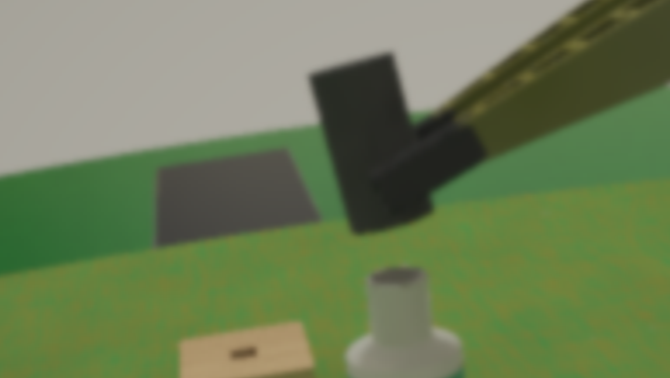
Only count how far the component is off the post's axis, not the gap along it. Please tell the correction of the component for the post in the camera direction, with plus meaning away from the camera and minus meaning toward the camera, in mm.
+3.4 mm
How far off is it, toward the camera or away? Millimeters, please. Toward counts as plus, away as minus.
+3.4 mm
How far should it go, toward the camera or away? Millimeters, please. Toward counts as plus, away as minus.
-3.4 mm
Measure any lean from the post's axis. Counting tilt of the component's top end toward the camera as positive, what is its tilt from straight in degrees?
-6°
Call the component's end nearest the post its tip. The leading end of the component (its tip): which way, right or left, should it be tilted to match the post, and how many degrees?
Left, 10°
